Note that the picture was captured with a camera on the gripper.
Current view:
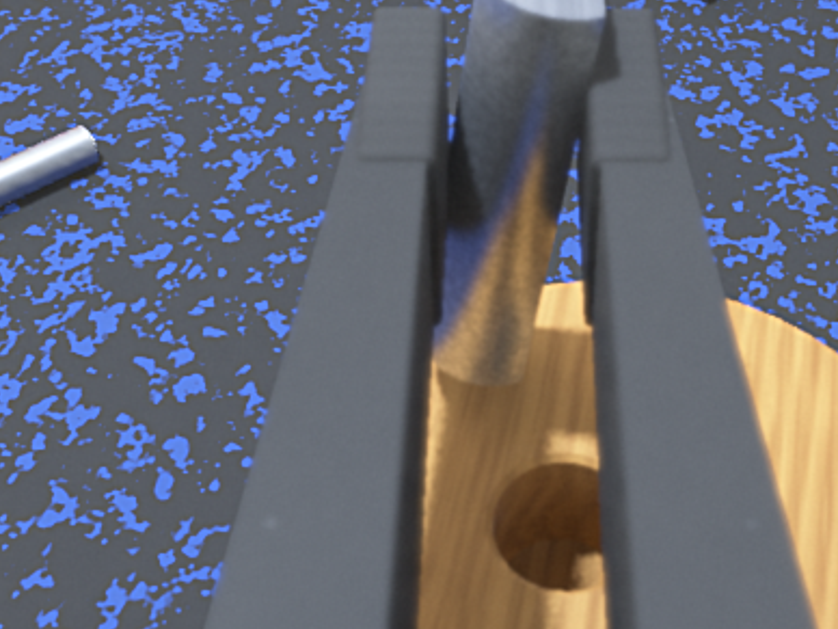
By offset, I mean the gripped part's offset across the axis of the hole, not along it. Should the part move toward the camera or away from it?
toward
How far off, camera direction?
17.7 mm too far from the camera.
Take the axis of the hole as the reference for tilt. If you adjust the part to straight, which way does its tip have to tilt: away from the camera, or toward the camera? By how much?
Away from the camera, 4 degrees
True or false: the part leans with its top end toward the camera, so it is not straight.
False
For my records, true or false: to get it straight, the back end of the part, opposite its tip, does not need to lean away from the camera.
True
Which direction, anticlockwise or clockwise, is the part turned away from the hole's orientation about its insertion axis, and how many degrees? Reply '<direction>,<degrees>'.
anticlockwise,11
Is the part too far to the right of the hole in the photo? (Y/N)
N
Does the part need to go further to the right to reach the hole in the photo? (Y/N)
Y
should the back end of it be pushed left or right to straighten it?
left
